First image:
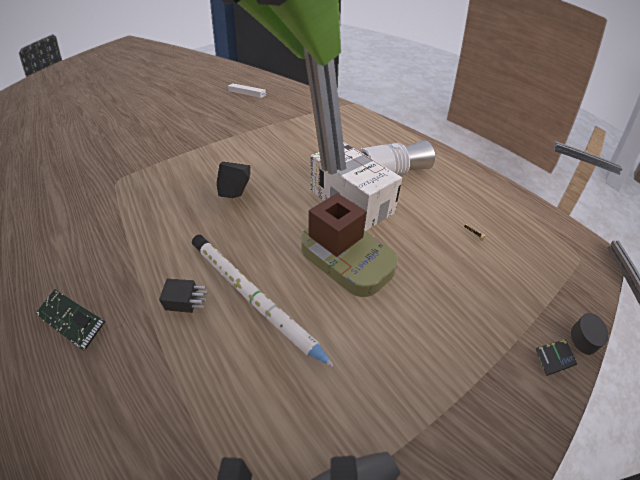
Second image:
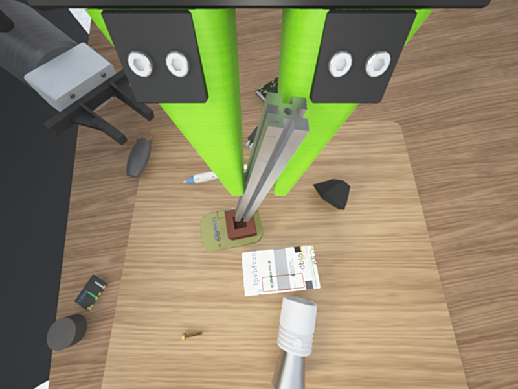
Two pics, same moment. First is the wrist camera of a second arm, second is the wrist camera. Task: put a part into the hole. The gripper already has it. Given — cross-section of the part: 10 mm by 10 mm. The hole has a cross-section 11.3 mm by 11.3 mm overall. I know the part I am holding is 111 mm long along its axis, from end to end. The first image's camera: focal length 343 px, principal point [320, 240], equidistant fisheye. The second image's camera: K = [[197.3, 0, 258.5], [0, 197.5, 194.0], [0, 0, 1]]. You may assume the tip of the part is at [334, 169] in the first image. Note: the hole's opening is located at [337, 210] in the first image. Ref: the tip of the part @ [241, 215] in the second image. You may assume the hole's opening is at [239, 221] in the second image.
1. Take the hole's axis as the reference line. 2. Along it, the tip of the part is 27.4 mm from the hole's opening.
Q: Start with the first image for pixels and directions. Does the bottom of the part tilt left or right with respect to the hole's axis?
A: right
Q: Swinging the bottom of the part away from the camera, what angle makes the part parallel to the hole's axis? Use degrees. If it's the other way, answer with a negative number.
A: 9
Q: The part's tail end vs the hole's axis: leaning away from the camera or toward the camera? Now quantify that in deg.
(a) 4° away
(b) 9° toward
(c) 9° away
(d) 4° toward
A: c
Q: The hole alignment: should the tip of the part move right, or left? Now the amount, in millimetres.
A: right, 3.6 mm
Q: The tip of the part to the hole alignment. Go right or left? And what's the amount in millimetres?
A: right, 3.6 mm
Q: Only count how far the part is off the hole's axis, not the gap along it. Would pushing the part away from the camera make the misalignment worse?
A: Yes
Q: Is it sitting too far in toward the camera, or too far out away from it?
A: Too far out away from it
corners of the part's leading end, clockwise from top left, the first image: [321, 169], [336, 164], [346, 169], [331, 174]
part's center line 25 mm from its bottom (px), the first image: [328, 127]
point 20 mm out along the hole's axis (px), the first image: [339, 184]
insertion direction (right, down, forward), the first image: [-0.01, 0.70, 0.72]
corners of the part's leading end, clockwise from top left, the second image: [235, 208], [248, 209], [248, 221], [234, 221]
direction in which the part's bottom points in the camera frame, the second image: [-0.18, 0.32, 0.93]
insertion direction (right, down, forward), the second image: [0.04, 0.29, 0.95]
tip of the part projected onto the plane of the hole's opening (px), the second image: [245, 221]
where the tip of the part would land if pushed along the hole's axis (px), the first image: [332, 206]
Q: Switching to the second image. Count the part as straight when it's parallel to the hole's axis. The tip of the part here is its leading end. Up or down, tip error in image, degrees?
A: Down 2°
